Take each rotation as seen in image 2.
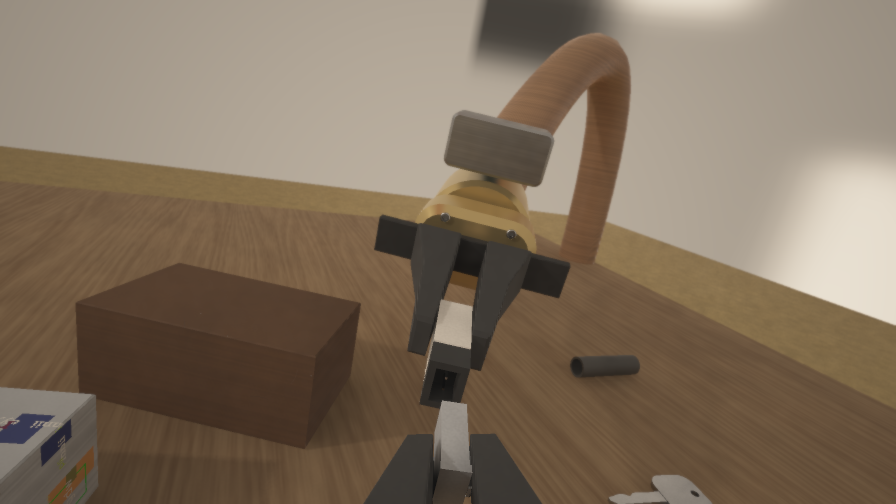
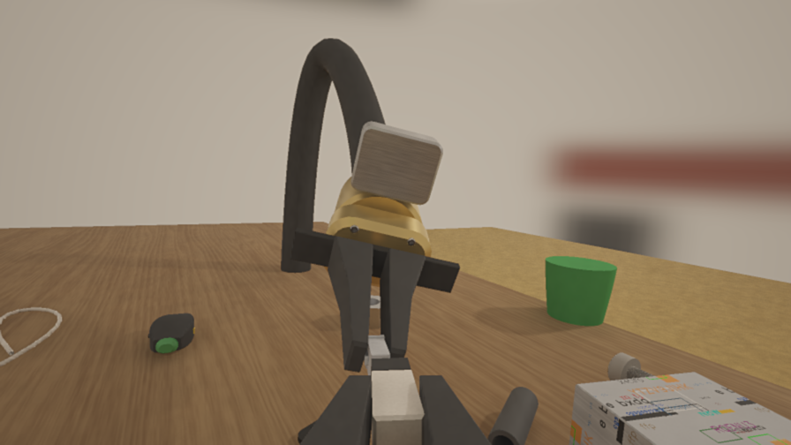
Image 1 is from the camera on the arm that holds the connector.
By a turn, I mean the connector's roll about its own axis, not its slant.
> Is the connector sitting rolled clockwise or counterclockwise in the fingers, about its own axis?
counterclockwise
